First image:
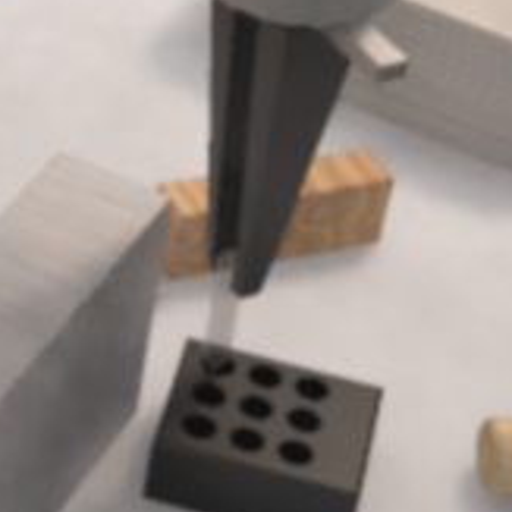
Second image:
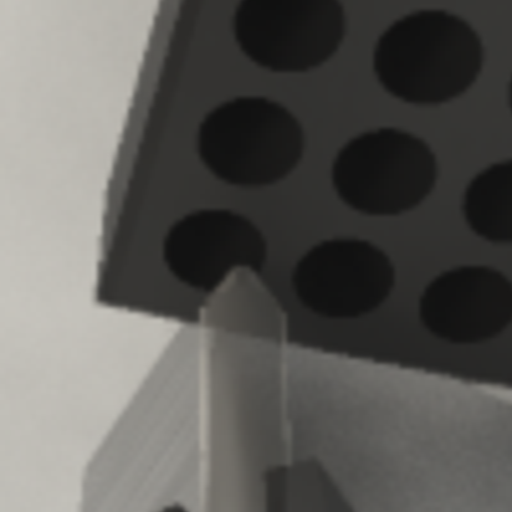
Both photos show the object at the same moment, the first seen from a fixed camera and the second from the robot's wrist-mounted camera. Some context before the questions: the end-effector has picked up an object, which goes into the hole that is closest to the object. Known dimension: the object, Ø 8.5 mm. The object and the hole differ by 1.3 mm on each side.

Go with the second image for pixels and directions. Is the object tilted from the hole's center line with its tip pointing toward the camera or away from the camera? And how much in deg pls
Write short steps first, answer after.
If it were straight, the object would be seen about 38° from end-on
It's seen about 38° from end-on
Its back end leans 38 - 38 = 0°
So: 0°
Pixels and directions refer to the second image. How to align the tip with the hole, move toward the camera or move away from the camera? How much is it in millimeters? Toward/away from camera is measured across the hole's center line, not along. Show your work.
The second image: tip at (241, 273), hole at (214, 251)
The first image: tip at (212, 367), hole at (218, 364)
Let g be the gap along the axis, d the offset away from the second image's camera, and s the offset to the right in the second image
s ≈ 2.9 mm
In the second image it looks 2.3 mm out along the axis: 0.6 g + 0.8 d - 0.01 s = 2.3
In the first image it looks -1.4 mm out along the axis: 0.74 g - 0.12 d - 0.66 s = -1.4
Solving: g = 1.0 mm, d = 2.1 mm
So: toward, 2.1 mm
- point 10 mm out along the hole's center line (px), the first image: (223, 340)
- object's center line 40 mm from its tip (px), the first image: (231, 269)
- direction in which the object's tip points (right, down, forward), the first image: [-0.03, 0.80, 0.60]
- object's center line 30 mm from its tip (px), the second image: (244, 468)
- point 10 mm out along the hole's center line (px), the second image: (213, 310)
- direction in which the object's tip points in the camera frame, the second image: [-0.04, -0.54, 0.84]
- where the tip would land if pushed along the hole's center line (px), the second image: (241, 266)
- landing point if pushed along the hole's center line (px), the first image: (212, 370)
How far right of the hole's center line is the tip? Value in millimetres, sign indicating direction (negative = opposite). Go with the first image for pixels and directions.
-1.6
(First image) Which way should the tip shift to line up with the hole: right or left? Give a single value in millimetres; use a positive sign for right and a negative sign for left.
1.6
